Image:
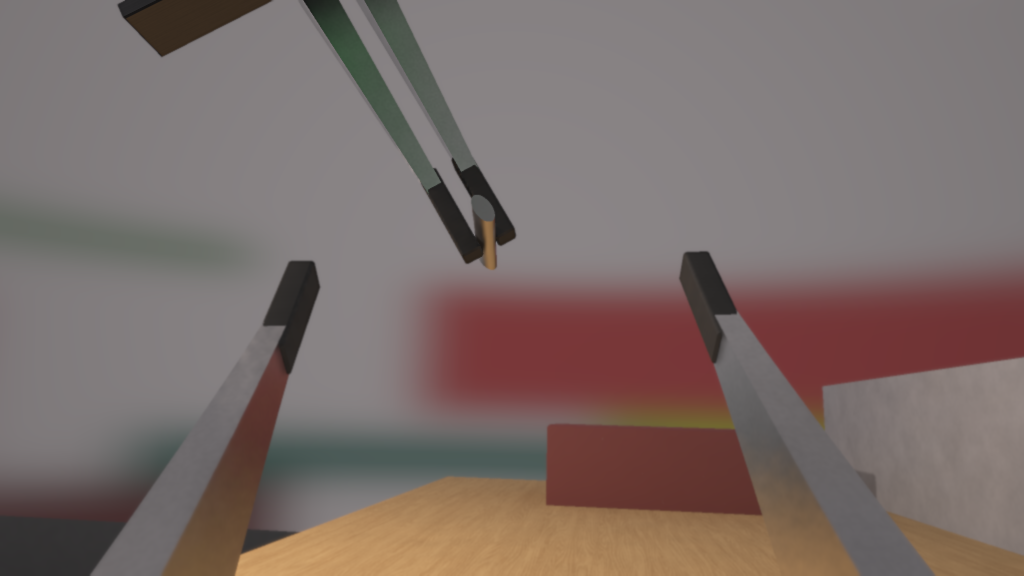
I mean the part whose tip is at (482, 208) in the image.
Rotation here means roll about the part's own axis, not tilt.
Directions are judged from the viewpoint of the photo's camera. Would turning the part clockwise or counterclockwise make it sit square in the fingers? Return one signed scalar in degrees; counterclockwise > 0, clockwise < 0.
-6
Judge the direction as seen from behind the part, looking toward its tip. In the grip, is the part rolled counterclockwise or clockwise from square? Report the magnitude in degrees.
Clockwise, 6°
